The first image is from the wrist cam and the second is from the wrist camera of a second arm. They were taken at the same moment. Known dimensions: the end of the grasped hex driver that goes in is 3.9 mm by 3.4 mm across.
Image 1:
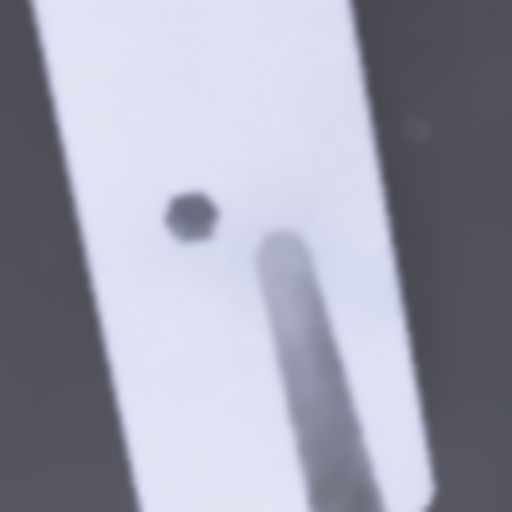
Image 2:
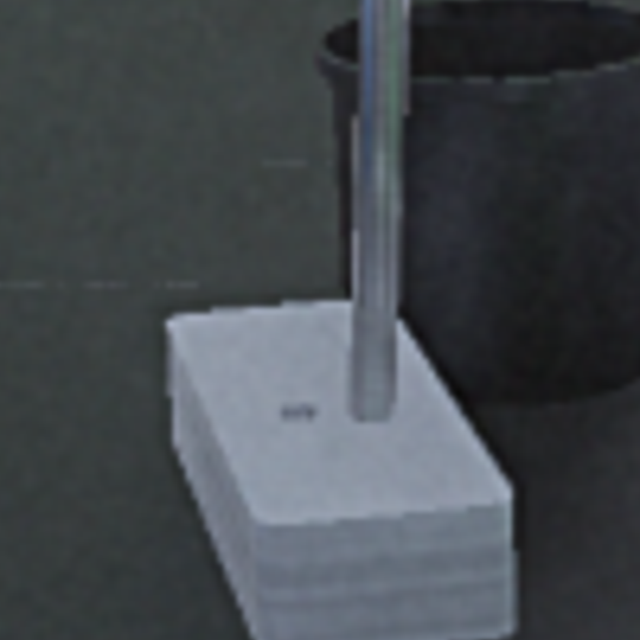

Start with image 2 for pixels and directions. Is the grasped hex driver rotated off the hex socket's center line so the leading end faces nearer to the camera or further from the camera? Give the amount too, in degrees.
nearer, 0.6°

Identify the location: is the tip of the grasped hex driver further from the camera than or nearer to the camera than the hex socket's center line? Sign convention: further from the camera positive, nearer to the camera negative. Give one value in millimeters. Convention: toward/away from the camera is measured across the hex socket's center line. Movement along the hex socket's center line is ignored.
-3

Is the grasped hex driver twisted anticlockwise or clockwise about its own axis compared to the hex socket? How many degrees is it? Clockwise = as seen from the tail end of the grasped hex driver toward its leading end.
clockwise, 3.6°

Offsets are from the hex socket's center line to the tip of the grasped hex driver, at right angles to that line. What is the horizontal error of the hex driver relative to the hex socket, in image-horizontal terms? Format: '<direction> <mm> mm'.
right 6 mm

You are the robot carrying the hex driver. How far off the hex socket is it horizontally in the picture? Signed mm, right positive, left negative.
+6 mm
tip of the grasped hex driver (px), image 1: (281, 253)
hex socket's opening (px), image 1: (192, 217)
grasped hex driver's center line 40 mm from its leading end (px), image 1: (335, 464)
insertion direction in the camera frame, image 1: [-0.05, -0.31, 0.95]
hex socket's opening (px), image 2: (298, 412)
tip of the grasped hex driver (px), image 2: (371, 417)
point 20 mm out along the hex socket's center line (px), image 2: (289, 185)
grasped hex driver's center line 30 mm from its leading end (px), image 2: (382, 68)
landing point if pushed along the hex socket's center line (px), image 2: (371, 419)
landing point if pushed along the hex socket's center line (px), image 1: (281, 252)

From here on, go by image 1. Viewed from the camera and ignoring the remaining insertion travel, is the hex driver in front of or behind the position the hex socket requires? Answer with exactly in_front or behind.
behind
